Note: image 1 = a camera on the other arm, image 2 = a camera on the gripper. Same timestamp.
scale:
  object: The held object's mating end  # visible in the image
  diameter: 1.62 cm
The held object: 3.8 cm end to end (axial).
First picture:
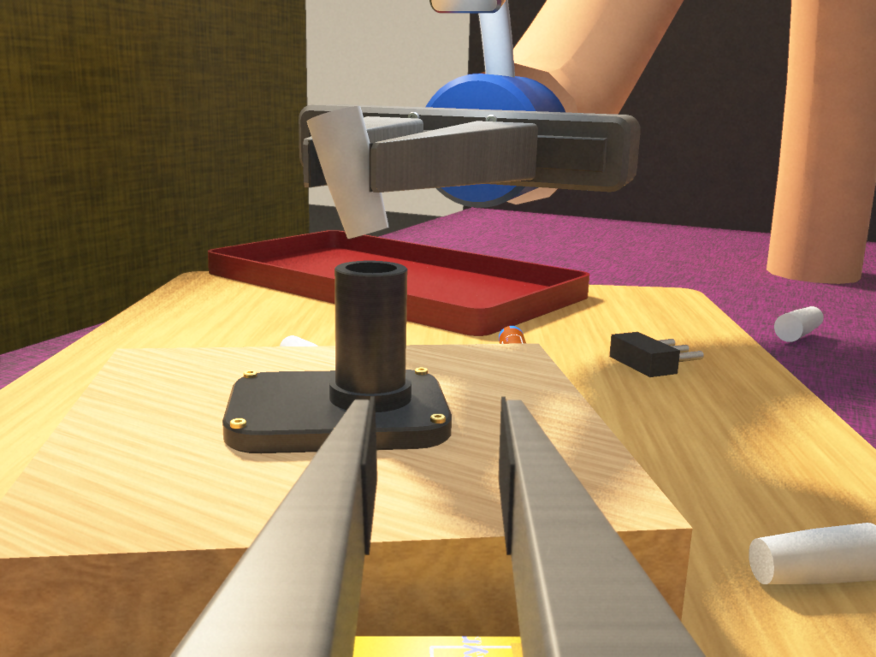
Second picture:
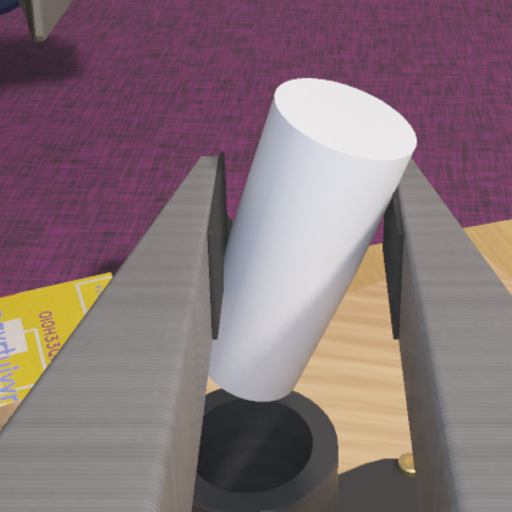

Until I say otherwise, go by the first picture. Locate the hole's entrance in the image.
(371, 267)
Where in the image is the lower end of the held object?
(368, 232)
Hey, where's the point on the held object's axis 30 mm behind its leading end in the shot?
(340, 138)
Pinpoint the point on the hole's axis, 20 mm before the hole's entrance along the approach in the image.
(371, 205)
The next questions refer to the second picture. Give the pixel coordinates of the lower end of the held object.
(249, 362)
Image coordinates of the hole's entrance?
(250, 443)
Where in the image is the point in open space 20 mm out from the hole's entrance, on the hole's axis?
(246, 321)
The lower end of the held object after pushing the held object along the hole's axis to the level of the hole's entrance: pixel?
(251, 429)
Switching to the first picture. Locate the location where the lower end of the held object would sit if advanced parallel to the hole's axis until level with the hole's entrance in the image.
(368, 268)
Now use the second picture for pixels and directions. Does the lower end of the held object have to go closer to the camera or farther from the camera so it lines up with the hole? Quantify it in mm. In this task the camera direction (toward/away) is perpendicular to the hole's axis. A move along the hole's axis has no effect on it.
closer, 2 mm
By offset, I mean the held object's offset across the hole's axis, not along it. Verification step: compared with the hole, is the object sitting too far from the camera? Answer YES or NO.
YES
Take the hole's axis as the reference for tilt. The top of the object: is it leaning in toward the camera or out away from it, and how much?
In toward the camera, 2 degrees
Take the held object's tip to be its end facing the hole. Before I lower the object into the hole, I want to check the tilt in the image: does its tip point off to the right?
No
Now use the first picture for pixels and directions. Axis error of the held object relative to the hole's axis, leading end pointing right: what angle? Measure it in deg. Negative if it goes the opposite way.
17
